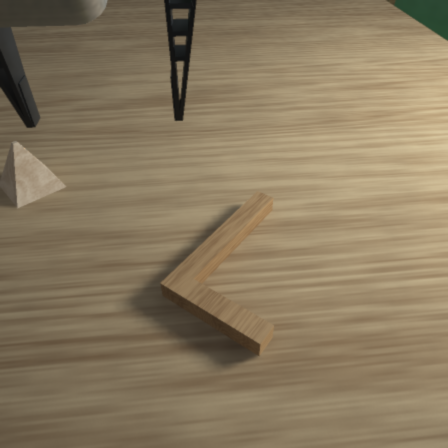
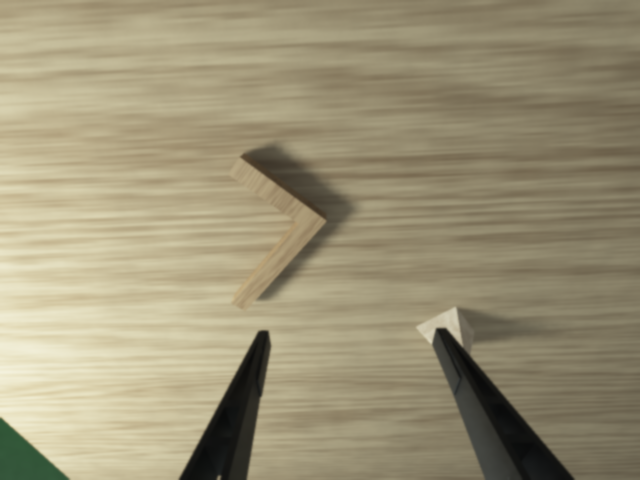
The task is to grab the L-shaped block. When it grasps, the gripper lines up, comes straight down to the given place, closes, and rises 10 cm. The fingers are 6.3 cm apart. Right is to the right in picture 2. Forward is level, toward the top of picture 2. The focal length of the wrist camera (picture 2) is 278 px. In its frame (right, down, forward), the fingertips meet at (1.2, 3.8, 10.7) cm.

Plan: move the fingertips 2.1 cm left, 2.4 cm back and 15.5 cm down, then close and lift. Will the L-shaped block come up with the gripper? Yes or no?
Yes
